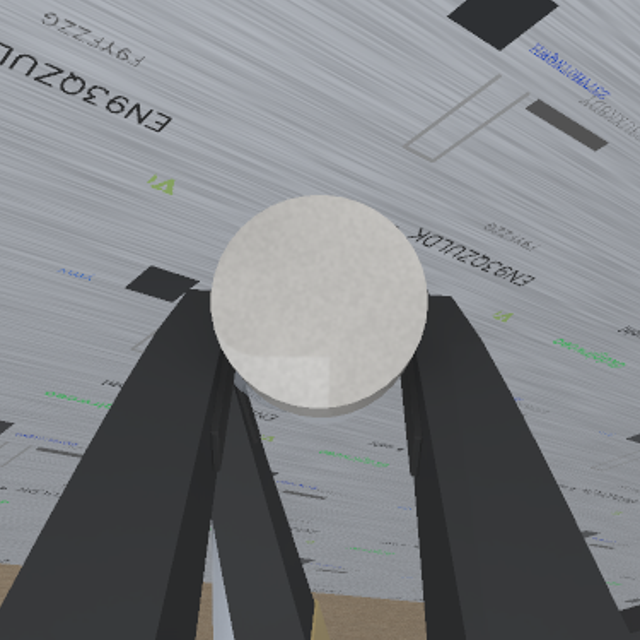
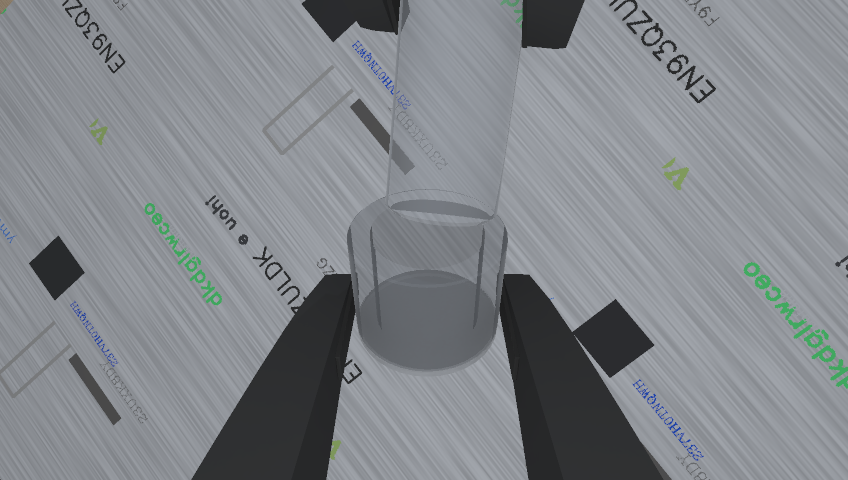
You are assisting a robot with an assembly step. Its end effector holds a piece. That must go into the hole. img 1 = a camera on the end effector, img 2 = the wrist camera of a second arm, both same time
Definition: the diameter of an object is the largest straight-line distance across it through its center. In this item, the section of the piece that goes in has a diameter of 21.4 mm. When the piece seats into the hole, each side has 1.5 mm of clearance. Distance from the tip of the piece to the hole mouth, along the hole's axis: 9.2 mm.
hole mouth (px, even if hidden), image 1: x=301, y=326
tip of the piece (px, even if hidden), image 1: x=323, y=363
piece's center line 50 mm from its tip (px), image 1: x=319, y=306
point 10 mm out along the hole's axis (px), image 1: x=299, y=336
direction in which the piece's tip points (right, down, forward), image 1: [0.02, 0.29, 0.96]
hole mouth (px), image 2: x=427, y=231
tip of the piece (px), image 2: x=440, y=211
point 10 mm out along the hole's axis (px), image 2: x=427, y=191
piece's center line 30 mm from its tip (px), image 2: x=458, y=45
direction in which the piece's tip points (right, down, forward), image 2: [-0.10, 0.95, 0.31]
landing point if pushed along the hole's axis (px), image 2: x=440, y=249
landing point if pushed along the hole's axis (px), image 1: x=323, y=352
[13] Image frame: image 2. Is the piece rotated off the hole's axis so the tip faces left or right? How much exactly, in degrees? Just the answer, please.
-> left, 5°
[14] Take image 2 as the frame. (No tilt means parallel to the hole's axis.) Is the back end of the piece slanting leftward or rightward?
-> It slants rightward.
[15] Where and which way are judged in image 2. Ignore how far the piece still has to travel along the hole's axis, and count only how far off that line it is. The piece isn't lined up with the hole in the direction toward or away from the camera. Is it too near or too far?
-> Too near
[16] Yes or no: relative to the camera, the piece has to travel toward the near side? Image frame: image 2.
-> No
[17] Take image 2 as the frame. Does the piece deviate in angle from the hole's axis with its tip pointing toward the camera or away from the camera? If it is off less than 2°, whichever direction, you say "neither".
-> toward
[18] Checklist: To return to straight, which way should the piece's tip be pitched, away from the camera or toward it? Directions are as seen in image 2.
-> The tip should be pitched 20° away from the camera.
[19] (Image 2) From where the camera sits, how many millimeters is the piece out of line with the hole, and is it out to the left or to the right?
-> 2.7 mm, to the right
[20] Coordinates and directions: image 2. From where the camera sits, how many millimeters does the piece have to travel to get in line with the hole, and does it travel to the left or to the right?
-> 2.7 mm, to the left
